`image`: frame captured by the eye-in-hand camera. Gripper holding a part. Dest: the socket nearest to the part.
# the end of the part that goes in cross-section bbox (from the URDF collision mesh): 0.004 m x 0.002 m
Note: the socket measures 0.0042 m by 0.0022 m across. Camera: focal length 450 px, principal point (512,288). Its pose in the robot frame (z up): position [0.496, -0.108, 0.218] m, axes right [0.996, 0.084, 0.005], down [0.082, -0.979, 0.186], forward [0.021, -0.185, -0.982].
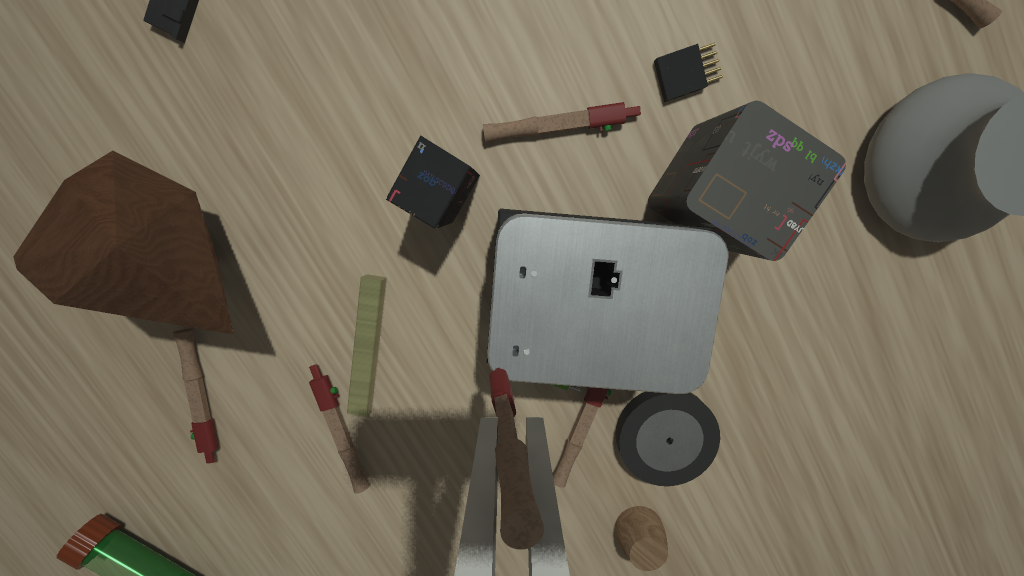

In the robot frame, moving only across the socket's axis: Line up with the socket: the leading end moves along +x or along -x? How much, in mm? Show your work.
Move right ≈ 5.7 mm, along [1.00, 0.07, 0.00]
Move farther from the camera ≈ -4.3 mm, along [0.07, -1.00, 0.00]
x: 5.7 × 1.0 + -4.3 × 0.07 = 5.4 mm
So: +x, 5.4 mm

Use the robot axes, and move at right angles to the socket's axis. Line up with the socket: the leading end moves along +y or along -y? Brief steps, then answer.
Move right ≈ 5.7 mm, along [1.00, 0.07, 0.00]
Move farther from the camera ≈ -4.3 mm, along [0.07, -1.00, 0.00]
y: 5.7 × 0.07 + -4.3 × -1.0 = 4.7 mm
So: +y

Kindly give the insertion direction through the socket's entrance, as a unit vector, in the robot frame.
[0.00, 0.00, -1.00]

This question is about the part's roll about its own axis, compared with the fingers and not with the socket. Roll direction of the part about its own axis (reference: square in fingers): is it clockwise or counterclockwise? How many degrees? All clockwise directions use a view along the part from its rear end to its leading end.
counterclockwise, 16°

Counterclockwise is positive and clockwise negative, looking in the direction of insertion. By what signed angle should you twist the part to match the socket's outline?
-21°

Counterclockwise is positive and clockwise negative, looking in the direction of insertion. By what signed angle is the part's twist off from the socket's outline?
+21°

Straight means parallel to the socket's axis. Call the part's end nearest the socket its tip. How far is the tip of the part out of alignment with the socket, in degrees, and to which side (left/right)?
5 degrees, left

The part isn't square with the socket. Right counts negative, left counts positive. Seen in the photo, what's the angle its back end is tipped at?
-5°

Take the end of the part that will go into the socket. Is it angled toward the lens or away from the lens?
Toward the lens

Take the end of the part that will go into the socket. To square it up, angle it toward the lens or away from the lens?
Away from the lens

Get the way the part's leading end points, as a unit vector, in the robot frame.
[-0.09, 0.03, -1.00]

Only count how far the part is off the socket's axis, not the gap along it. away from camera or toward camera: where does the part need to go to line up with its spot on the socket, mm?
toward camera, 4.3 mm
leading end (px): (499,373)
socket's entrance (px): (515,350)
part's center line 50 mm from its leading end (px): (512,462)
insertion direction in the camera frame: [-0.01, -0.19, 0.98]
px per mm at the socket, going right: 2.8
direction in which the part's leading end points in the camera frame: [-0.09, -0.22, 0.97]
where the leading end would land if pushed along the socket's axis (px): (499,362)
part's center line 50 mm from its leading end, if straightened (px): (493,455)
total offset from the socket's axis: 7.1 mm
